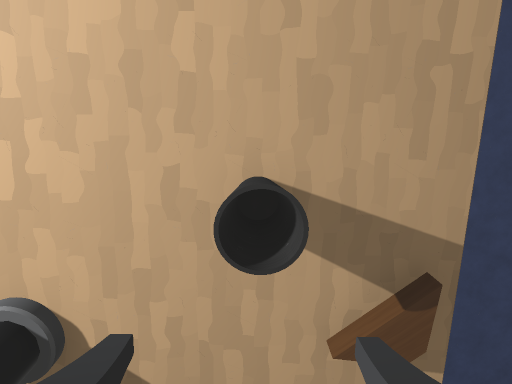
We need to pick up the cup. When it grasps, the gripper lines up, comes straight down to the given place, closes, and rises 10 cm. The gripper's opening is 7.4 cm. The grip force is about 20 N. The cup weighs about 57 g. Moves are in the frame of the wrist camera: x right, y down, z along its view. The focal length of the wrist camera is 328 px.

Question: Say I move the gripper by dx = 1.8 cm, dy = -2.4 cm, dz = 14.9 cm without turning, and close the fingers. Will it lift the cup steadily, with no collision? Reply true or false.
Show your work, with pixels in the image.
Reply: Open fingertips: [227, 225] and [321, 227]
Their height above the table: 6.8 cm
Way in: a finger hits the cup at [219, 239].
Answer: false
